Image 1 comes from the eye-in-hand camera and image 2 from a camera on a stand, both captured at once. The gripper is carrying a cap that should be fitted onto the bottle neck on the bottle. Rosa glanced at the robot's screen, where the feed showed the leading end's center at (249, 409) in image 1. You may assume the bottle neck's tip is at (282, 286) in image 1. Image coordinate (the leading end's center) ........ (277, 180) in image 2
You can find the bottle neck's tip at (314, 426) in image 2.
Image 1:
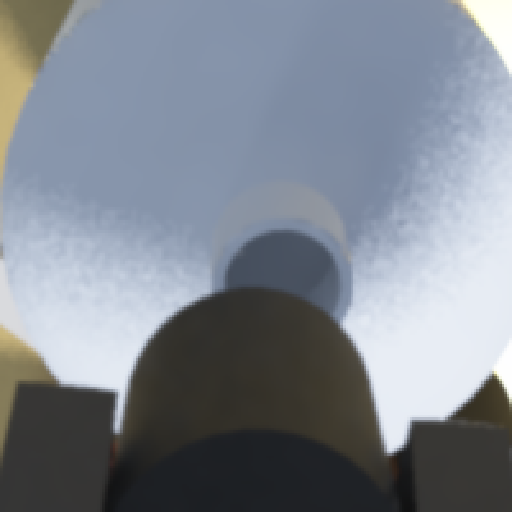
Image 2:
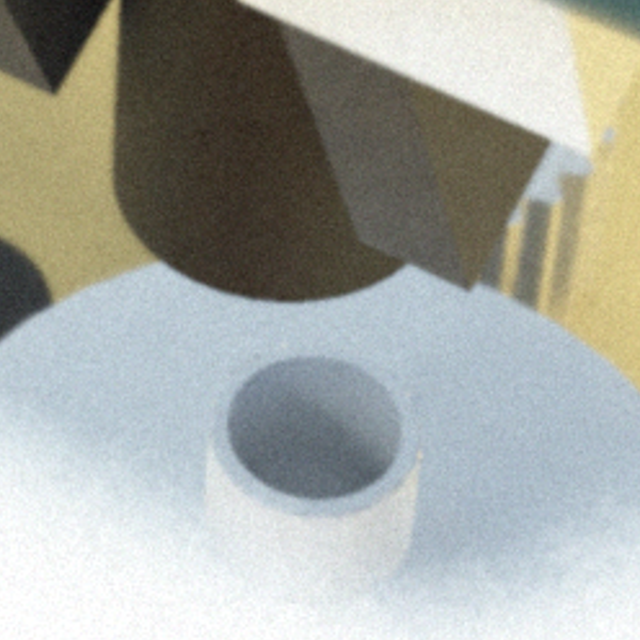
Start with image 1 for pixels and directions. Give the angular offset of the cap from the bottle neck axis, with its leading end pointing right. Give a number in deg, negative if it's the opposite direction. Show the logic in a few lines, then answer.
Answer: Leading end at (249, 409)
10 mm back along its center line: (250, 470)
If it were straight, that would be at (250, 479)
The difference has a component of 0.7 px right
At about 14.37 px/mm, that's 0.7 / 14.37 = 0.0 mm
Its tail end leans asin(0.0 / 10) = 0° that way
So: 0

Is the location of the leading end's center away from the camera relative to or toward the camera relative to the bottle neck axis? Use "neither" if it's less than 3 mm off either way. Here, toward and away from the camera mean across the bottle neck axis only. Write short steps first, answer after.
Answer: Image 1: leading end at (249, 409), bottle neck at (282, 286)
Image 2: leading end at (277, 180), bottle neck at (314, 426)
Let g be the gap along the axis, d the offset away from image 1's camera, and s the offset to the right in image 1
s ≈ -3.2 mm
In image 1 it looks 8.7 mm out along the axis: 0.39 g + 0.92 d + 0.03 s = 8.7
In image 2 it looks 13.8 mm out along the axis: 0.58 g - 0.78 d - 0.23 s = 13.8
Solving: g = 22.5 mm, d = 0.0 mm
So: neither

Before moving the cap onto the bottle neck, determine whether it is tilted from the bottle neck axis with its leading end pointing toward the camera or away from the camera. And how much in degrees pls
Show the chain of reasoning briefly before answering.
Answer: Leading end at (249, 409)
10 mm back along its center line: (250, 470)
If it were straight, that would be at (250, 479)
The difference has a component of 9.2 px toward the camera
At about 13.68 px/mm, that's 9.2 / 13.68 = 0.7 mm
Its tail end leans asin(0.7 / 10) = 4° that way, so its leading end points away from the camera
So: away, 4°
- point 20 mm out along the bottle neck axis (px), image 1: (290, 391)
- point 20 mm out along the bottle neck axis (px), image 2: (329, 222)
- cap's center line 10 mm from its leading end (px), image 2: (288, 56)
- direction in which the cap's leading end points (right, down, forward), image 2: [0.01, 0.73, 0.68]
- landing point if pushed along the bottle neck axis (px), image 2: (265, 410)
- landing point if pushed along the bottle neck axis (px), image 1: (247, 289)
